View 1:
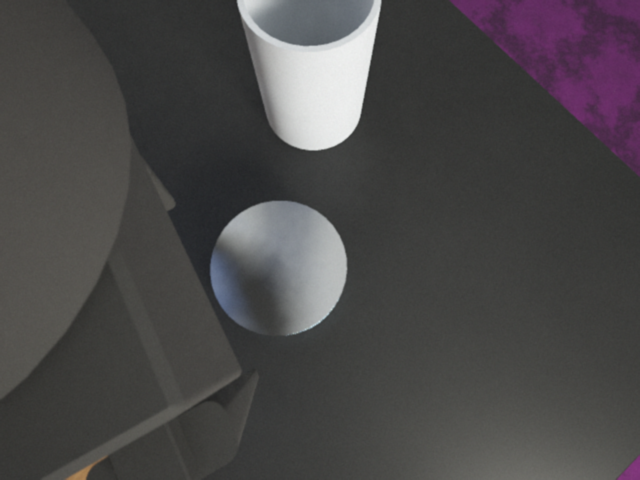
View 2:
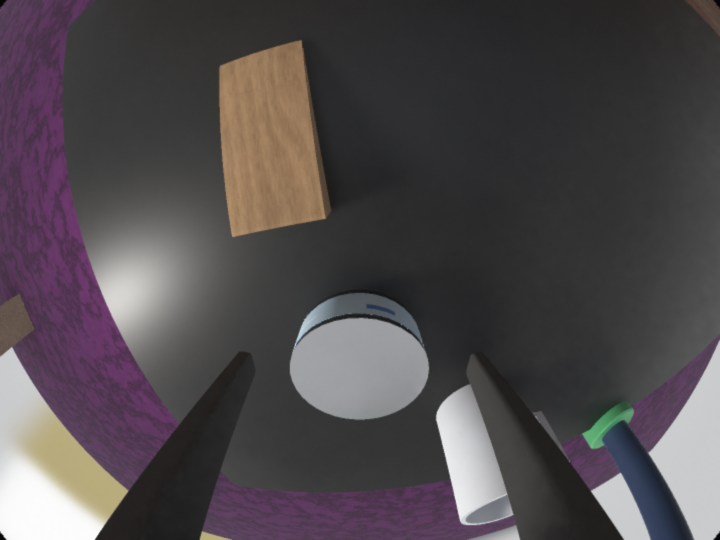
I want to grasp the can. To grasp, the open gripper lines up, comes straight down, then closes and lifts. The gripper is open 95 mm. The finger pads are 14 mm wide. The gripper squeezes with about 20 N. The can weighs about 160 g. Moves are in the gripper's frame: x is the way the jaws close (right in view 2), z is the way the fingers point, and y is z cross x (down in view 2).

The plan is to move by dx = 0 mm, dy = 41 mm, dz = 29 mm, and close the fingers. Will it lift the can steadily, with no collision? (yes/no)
no

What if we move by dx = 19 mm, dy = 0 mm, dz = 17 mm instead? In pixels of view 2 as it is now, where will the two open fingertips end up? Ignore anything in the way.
(301, 343) and (491, 339)

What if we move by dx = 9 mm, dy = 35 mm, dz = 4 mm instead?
(286, 408) and (466, 405)

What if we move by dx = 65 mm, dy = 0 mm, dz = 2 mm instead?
(400, 364) and (572, 346)

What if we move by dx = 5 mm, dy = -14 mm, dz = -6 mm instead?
(253, 344) and (490, 343)

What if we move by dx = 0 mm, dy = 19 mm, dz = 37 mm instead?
(279, 347) and (442, 347)

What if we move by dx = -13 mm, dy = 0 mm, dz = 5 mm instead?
(231, 353) and (438, 358)
